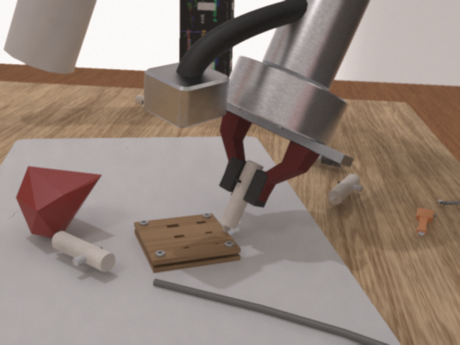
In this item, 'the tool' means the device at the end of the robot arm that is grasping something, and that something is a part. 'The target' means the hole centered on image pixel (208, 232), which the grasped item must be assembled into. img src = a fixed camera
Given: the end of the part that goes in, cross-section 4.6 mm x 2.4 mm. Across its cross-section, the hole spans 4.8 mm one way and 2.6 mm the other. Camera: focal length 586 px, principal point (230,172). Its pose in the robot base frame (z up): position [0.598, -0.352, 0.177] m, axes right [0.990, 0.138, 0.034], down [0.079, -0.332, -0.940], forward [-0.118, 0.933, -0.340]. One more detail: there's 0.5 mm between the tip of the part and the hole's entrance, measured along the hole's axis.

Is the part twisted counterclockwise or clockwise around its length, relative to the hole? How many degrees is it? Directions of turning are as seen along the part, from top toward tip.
Unclear from this view: somewhere between 10° clockwise and 57° counterclockwise. A closer look or another angle would help.

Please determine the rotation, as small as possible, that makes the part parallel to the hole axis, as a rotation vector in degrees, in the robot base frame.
[14, -20, 0]

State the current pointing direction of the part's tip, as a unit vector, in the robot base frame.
[-0.34, -0.24, -0.91]

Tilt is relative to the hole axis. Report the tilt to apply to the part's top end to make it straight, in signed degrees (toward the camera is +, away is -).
+12°

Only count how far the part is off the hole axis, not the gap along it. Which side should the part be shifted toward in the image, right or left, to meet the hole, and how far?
Left, 10.5 mm

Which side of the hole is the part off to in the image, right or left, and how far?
Right, 10.5 mm

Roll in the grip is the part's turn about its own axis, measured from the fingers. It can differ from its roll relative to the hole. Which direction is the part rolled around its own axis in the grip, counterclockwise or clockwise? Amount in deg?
Can't tell exactly from this view: probably between 59° clockwise and 8° counterclockwise. I'd look again from closer, or from another side.

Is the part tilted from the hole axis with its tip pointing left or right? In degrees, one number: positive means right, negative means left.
-22

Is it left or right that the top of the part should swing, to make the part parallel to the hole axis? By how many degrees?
Left, 22°

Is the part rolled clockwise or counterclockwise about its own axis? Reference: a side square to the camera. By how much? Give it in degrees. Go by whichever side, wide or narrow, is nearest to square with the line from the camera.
Can't tell exactly from this view: somewhere between 6° clockwise and 60° counterclockwise. I'd look again from closer, or from another side.

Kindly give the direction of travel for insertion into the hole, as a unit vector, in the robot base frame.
[0.00, 0.00, -1.00]

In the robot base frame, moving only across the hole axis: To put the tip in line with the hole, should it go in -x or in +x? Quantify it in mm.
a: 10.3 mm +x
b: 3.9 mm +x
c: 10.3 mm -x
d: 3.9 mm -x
c
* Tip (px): (224,232)
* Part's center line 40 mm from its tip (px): (249,176)
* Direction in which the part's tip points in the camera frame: [-0.40, 0.91, 0.12]
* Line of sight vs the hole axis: 64°
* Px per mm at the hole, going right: 1.5
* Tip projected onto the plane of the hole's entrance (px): (224,232)
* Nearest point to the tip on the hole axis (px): (208,231)
